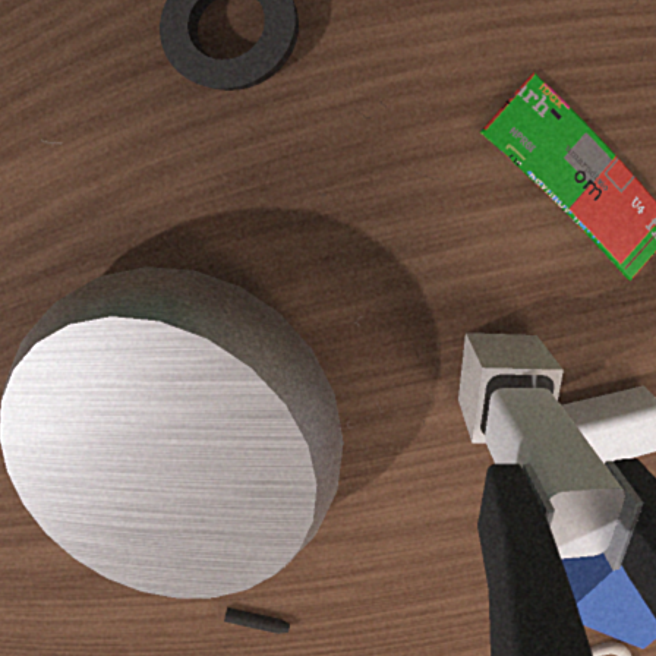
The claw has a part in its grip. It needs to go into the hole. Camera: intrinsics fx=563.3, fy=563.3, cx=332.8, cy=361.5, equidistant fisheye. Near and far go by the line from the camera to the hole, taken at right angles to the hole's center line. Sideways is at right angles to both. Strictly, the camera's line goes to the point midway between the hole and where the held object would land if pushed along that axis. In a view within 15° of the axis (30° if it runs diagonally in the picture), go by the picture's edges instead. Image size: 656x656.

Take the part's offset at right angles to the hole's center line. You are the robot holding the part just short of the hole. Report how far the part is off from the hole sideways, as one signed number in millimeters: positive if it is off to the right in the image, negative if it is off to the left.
-1 mm
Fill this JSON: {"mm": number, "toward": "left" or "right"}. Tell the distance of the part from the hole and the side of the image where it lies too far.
{"mm": 1, "toward": "left"}
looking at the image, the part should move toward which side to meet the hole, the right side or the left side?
the right side
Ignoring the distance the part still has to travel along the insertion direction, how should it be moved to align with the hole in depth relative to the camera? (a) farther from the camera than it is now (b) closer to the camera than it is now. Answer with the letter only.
b
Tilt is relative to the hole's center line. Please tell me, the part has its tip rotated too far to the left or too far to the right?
Too far to the left.
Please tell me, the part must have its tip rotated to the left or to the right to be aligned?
To the right.
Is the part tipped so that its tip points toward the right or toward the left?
Its tip points toward the left.
